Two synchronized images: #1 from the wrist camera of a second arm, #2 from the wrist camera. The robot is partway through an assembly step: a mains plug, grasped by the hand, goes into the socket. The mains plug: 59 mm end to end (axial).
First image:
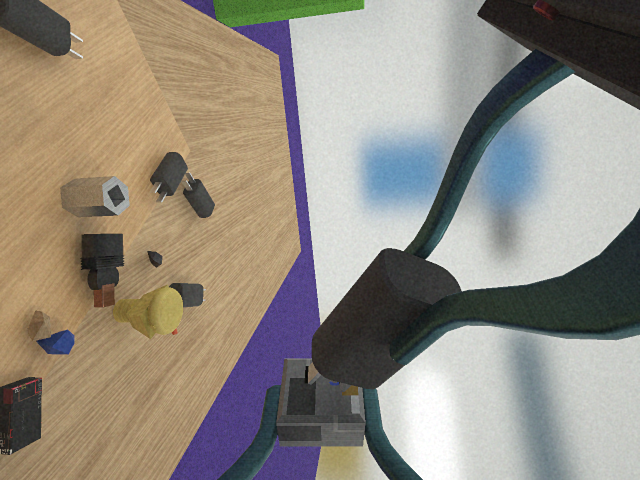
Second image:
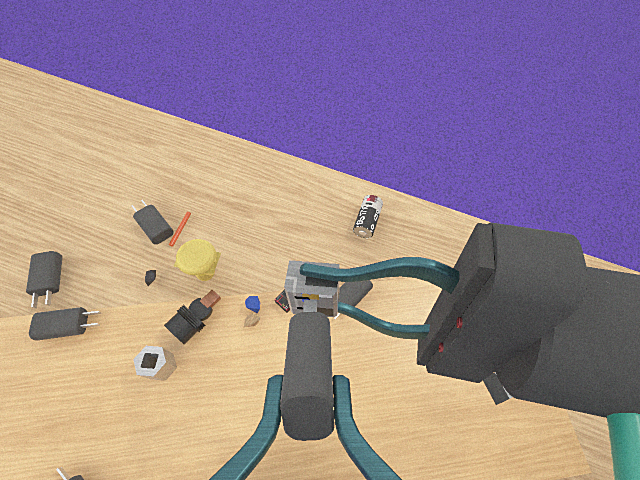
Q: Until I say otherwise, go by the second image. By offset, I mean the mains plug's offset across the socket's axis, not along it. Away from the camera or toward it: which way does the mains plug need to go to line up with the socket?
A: away

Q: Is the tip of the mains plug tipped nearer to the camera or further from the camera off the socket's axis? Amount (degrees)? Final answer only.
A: 27° further

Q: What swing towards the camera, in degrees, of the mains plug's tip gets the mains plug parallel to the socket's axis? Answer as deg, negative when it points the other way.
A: 27

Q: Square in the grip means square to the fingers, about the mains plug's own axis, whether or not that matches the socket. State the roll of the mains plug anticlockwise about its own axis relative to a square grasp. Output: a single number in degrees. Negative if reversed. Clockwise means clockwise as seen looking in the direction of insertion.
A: 4

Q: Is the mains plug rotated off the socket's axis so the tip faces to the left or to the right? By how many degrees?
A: 4° left
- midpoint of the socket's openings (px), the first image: (325, 374)
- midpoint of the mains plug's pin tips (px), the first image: (325, 379)
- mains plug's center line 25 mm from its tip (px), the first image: (360, 345)
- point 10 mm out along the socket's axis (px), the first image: (325, 357)
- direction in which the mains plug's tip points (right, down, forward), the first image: [-0.44, 0.68, 0.58]
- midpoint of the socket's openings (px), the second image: (303, 303)
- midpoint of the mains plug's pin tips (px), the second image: (311, 310)
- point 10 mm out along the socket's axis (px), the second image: (300, 322)
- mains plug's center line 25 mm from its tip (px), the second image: (310, 347)
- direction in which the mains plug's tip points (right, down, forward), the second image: [-0.02, -0.47, 0.88]
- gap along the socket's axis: 3.5 mm
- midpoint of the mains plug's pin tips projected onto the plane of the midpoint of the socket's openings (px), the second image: (312, 304)
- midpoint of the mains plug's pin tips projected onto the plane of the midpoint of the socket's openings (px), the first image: (325, 385)

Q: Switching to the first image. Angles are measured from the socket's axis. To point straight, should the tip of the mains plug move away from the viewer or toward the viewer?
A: toward

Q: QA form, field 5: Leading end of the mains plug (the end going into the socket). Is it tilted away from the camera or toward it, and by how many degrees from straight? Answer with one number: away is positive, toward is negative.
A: 8°
